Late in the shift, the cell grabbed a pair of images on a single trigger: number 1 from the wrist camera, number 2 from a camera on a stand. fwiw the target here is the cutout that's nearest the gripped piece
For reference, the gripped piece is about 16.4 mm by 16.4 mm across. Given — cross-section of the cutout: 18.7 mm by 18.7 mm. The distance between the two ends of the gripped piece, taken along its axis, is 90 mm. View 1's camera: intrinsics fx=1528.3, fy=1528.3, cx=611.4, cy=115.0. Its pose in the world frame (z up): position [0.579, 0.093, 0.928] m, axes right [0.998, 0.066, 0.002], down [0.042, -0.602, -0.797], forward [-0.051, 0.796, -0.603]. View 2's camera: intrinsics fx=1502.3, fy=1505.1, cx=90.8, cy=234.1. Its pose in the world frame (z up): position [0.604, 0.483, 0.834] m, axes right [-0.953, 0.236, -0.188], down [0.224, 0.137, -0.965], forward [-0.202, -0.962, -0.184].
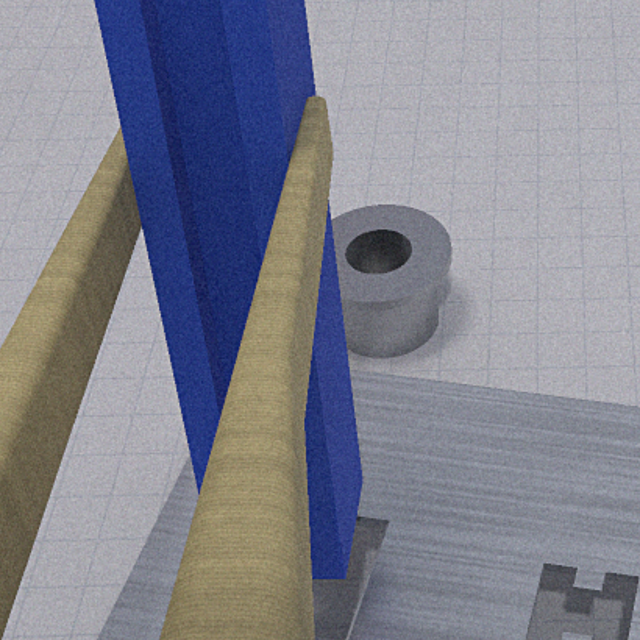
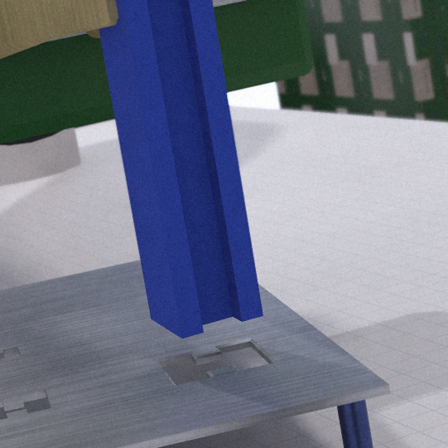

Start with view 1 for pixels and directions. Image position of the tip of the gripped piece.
(292, 527)

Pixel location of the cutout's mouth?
(298, 569)

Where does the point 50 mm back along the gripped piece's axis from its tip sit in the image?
(243, 230)

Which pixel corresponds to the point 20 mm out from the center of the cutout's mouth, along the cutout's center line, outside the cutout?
(279, 471)

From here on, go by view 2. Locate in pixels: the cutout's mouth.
(214, 360)

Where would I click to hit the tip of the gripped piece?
(206, 317)

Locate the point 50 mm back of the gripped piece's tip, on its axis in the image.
(161, 56)

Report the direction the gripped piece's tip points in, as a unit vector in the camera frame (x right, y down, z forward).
[0.18, 0.96, 0.23]

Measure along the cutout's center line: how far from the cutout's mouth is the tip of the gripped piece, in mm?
9 mm

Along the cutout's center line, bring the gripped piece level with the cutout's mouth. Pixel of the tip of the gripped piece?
(213, 361)

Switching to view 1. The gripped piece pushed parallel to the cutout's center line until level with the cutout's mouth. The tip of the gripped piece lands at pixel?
(300, 568)

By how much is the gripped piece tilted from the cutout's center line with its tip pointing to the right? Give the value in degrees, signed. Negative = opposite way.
-1

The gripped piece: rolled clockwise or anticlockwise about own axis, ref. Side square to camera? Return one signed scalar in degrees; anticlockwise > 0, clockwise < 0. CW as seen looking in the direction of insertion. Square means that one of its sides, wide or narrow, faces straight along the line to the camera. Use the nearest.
-17

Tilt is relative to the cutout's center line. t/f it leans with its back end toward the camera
false

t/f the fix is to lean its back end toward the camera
true

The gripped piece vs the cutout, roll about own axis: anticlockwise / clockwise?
anticlockwise

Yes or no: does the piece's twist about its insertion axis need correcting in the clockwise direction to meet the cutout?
Yes

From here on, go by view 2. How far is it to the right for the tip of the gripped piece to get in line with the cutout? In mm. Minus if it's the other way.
0
